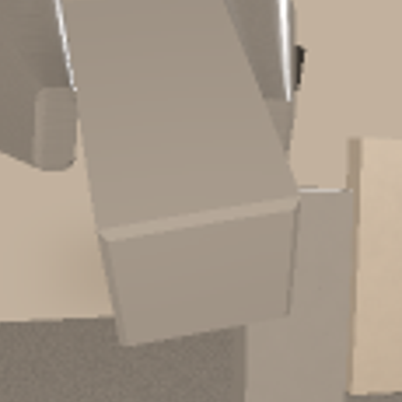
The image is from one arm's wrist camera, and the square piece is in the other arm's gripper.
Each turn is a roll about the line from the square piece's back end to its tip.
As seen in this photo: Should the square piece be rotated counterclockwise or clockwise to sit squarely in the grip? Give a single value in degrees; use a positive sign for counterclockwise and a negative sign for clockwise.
-13
